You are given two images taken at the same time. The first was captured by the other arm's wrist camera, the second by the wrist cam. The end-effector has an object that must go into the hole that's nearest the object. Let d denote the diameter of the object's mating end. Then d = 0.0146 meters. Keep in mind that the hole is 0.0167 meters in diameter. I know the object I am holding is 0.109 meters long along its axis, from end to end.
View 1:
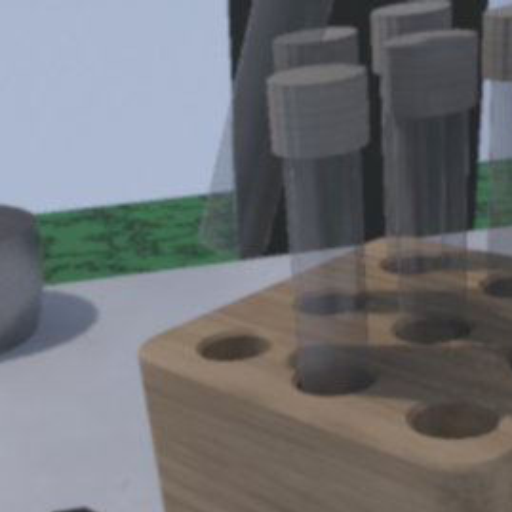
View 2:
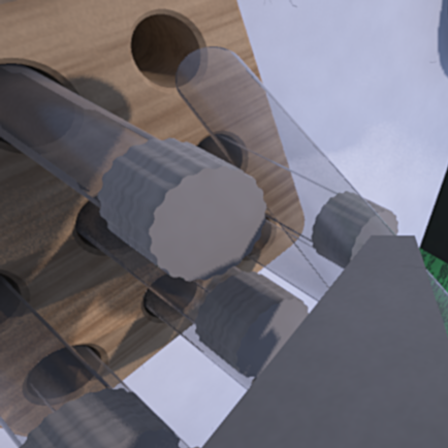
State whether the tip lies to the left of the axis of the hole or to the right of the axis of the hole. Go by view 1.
right
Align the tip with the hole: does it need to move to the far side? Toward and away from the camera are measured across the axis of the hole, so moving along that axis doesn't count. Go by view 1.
yes
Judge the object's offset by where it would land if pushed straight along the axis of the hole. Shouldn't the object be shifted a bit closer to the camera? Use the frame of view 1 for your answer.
No
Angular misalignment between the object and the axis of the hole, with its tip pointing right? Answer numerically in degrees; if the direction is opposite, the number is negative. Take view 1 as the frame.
-20.3
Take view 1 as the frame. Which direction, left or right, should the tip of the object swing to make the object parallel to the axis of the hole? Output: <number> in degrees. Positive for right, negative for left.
20.3
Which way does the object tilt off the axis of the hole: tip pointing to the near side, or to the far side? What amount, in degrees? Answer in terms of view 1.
1.3° to the far side
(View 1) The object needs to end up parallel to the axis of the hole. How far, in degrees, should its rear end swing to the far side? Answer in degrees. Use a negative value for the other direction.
1.3
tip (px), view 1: (230, 247)
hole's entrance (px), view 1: (235, 344)
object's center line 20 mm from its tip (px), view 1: (254, 154)
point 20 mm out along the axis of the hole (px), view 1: (226, 261)
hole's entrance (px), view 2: (171, 53)
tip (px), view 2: (210, 77)
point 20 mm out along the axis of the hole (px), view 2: (222, 74)
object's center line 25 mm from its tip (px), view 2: (273, 153)
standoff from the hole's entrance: 24.9 mm
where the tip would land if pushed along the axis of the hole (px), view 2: (144, 49)
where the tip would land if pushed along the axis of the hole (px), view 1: (242, 353)
